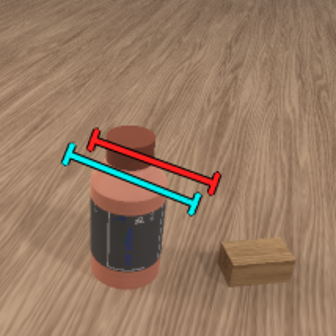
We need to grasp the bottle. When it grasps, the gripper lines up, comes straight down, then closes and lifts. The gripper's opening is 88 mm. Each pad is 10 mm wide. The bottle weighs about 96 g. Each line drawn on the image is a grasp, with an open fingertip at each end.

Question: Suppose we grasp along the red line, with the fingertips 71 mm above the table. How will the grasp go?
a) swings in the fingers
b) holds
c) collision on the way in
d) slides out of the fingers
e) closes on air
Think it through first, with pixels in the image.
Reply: Open fingertips: (93, 139) and (214, 183)
Way in: clear.
The fingers overlap it by 6 mm from their tips.
They meet a corner or a slope.
That's too steep for friction to hold.
Answer: d
